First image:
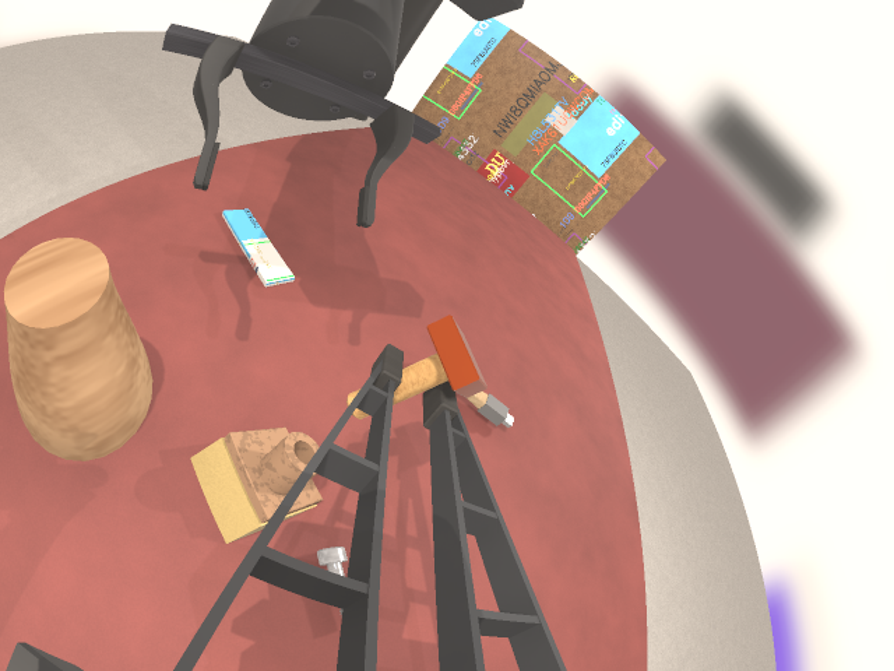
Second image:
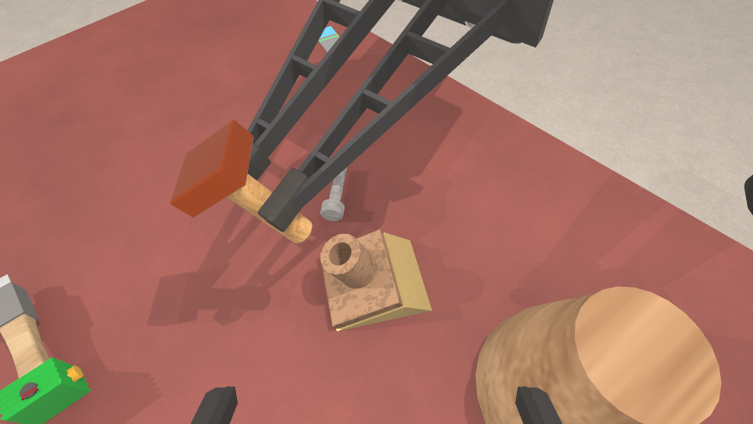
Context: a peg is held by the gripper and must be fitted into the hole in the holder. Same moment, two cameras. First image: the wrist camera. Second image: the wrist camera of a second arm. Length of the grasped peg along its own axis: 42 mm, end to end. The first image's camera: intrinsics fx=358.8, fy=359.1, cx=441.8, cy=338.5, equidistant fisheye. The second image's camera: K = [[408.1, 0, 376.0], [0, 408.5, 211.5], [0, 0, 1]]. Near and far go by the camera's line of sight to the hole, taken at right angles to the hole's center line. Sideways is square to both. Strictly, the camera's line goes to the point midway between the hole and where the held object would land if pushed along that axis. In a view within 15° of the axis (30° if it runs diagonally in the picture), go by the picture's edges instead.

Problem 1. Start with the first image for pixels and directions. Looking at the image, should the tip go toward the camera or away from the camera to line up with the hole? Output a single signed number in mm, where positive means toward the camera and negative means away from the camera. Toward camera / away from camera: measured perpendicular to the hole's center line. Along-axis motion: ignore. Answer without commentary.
2.3

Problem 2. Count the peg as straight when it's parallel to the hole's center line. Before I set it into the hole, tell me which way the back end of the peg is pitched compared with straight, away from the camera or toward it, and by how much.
Away from the camera by 7°

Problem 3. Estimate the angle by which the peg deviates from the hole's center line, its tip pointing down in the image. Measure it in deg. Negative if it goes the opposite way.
-14

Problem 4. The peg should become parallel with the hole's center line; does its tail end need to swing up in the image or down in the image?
Up
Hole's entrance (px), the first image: (305, 452)
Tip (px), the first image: (352, 407)
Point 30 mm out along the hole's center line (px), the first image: (359, 408)
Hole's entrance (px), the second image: (340, 253)
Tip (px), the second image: (304, 233)
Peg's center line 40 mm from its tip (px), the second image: (209, 165)
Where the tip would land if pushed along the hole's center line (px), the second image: (337, 259)
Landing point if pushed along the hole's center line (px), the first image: (305, 446)

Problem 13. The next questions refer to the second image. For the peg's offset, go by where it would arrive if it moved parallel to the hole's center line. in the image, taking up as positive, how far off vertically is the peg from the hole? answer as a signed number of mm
-2.6 mm

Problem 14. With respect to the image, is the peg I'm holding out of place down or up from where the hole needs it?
down
